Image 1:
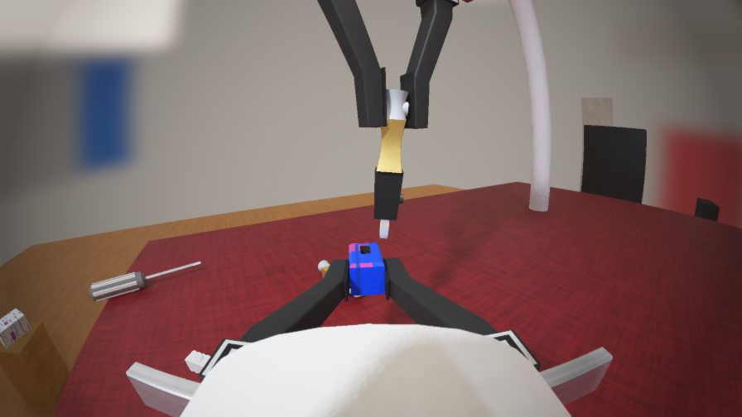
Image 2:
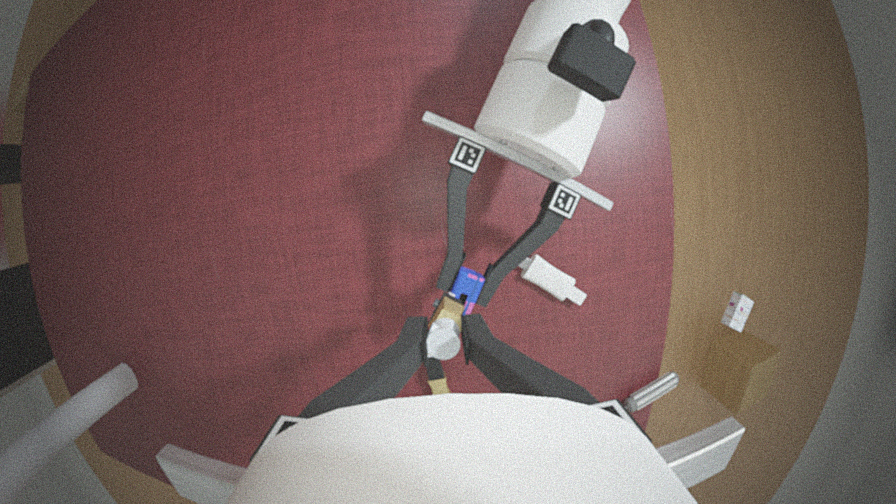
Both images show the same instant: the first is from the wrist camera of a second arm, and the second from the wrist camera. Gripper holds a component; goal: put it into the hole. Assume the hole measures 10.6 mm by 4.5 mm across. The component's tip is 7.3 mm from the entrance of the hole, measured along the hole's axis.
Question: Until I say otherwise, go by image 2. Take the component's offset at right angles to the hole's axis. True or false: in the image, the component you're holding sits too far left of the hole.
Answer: True
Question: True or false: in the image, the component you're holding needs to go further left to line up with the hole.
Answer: False
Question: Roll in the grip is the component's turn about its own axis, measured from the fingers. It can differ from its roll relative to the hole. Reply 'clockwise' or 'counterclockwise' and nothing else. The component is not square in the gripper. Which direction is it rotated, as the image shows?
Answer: clockwise
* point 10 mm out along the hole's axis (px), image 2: [462, 307]
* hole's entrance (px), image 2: [461, 301]
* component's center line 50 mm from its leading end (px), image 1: [391, 131]
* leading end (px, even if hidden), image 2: [448, 300]
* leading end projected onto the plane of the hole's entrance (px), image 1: [383, 248]
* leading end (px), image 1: [383, 235]
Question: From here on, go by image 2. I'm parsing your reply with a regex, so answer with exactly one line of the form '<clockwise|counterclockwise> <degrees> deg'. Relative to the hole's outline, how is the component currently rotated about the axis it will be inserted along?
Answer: clockwise 7 deg
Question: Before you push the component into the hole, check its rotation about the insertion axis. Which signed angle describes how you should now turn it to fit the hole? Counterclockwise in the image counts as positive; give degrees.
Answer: +7°
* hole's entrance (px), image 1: [365, 249]
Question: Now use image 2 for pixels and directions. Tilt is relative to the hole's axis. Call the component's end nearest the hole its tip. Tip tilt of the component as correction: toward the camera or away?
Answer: As correction, the tip should be tilted 5° toward the camera.
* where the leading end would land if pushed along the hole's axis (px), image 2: [447, 296]
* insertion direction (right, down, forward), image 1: [0.02, 0.97, 0.22]
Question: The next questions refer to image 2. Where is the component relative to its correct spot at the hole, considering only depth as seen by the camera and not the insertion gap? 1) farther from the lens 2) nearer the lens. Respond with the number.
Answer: 2
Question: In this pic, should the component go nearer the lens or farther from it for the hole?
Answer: Farther
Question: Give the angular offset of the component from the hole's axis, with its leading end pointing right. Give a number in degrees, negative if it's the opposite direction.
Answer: 2
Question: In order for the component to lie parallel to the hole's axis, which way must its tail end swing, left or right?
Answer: right
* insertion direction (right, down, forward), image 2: [-0.02, -0.17, 0.99]
